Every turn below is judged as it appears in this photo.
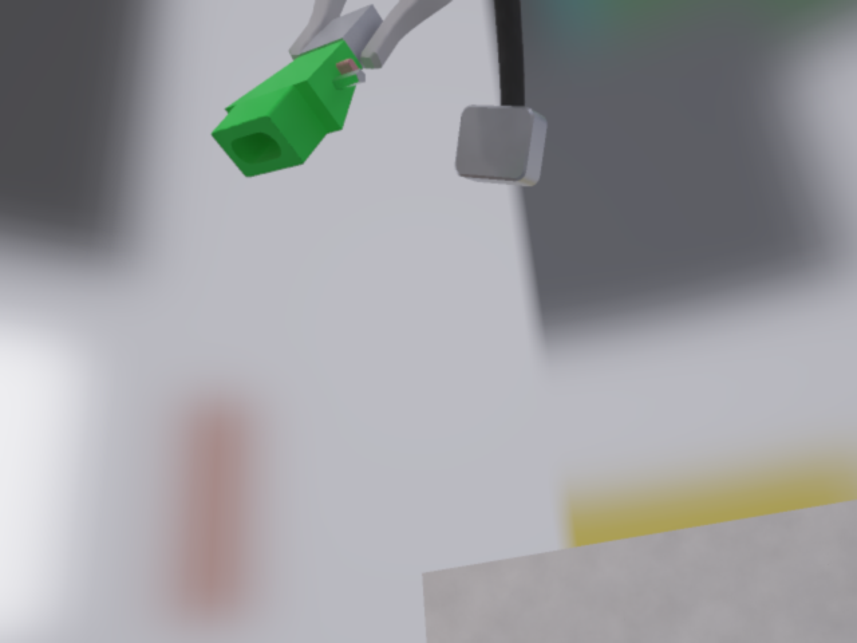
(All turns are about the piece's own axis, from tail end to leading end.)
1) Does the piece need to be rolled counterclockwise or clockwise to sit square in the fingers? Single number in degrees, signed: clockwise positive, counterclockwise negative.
18.4
